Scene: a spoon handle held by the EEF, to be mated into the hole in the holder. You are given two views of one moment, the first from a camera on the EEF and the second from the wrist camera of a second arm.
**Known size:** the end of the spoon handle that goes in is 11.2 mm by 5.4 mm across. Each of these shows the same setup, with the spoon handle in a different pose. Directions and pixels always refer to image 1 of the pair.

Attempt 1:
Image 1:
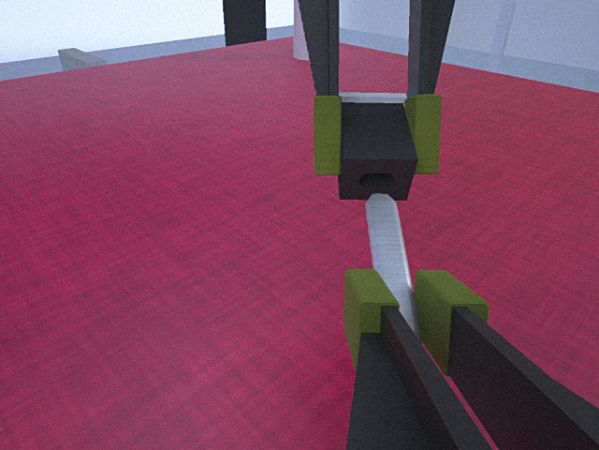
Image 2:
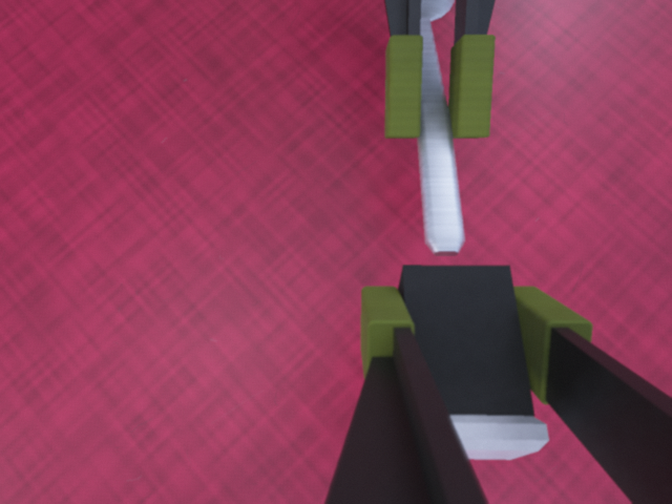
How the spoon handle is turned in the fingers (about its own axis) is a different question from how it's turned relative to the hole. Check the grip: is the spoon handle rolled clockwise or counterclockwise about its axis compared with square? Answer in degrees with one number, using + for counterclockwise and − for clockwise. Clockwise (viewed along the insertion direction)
0
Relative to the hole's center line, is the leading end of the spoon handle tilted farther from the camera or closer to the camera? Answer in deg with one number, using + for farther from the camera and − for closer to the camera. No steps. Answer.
0
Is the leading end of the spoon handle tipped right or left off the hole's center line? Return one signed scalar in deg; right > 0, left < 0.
0
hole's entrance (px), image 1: (376,180)
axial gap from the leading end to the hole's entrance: 8.6 mm

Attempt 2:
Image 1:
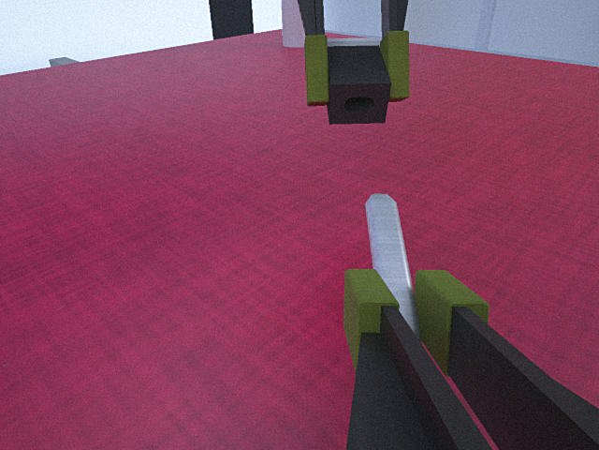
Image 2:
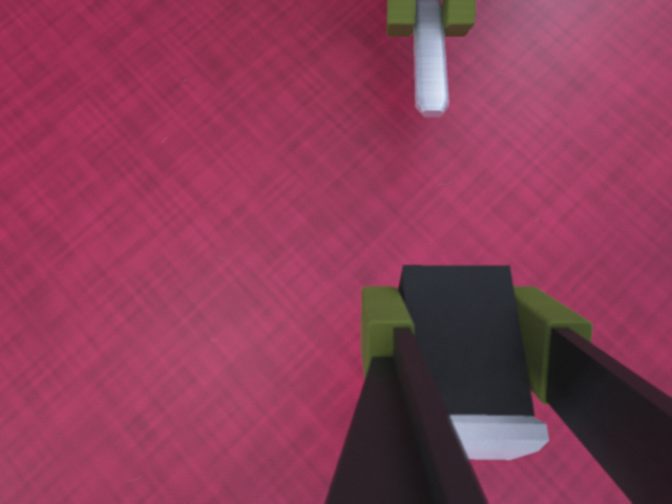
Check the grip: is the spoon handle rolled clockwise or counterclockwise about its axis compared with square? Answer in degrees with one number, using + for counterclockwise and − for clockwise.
0
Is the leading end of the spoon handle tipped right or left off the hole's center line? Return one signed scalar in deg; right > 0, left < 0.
2
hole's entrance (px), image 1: (359,104)
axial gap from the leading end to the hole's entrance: 60.4 mm
